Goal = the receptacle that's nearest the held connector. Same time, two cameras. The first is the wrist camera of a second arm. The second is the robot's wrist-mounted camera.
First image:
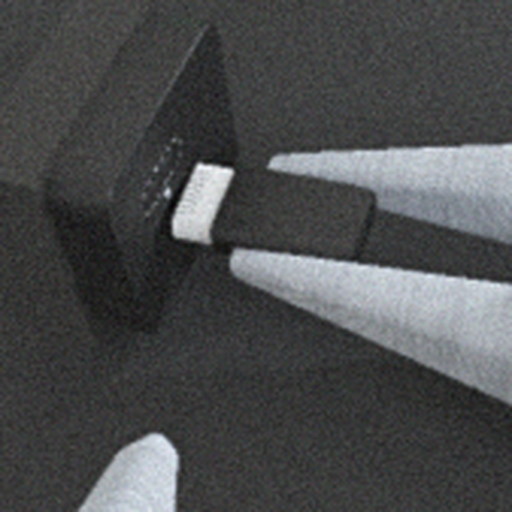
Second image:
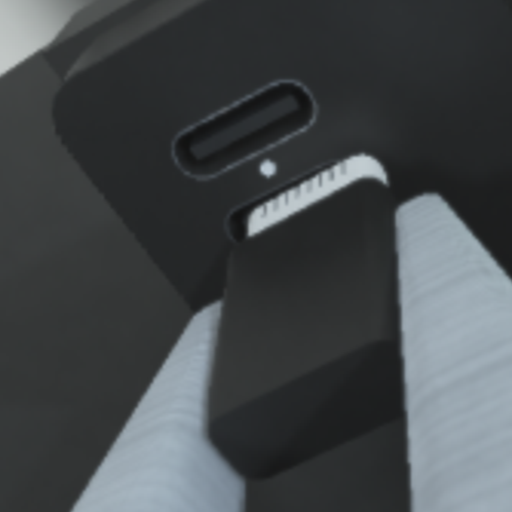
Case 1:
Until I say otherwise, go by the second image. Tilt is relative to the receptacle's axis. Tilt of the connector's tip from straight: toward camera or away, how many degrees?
Away, 2°
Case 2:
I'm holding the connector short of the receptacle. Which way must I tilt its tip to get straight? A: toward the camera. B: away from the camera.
A
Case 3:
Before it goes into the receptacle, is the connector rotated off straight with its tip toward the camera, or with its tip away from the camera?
It's rotated with its tip away from the camera.
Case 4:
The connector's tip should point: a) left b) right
b
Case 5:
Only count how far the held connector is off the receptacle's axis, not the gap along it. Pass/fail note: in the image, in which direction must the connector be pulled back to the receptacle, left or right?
Left
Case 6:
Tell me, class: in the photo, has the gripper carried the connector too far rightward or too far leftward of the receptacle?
It has carried it too far rightward.
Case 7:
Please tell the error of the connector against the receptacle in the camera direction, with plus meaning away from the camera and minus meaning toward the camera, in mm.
-2.6 mm
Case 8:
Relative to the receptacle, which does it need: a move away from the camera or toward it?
away
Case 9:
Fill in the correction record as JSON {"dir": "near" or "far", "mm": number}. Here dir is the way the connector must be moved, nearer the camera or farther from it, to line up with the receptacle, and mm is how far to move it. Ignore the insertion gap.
{"dir": "far", "mm": 2.6}
